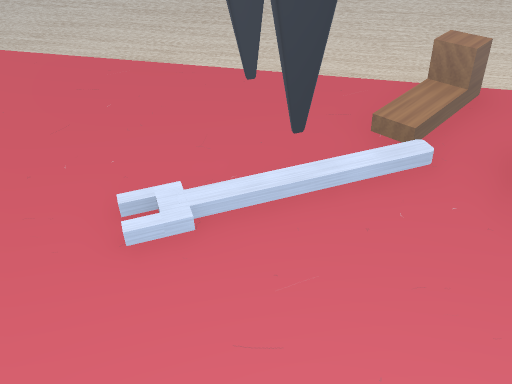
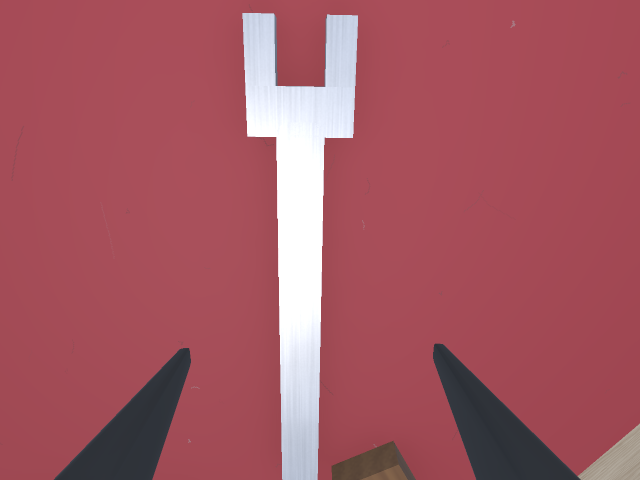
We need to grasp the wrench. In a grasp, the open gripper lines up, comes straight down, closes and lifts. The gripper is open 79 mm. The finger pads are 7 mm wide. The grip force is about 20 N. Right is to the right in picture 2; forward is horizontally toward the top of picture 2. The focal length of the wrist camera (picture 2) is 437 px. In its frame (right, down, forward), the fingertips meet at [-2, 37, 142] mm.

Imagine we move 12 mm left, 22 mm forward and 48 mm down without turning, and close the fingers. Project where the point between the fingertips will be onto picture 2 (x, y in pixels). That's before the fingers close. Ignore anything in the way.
[283, 239]

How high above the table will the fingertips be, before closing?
17 mm

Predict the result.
The fingers miss it, and close on air.
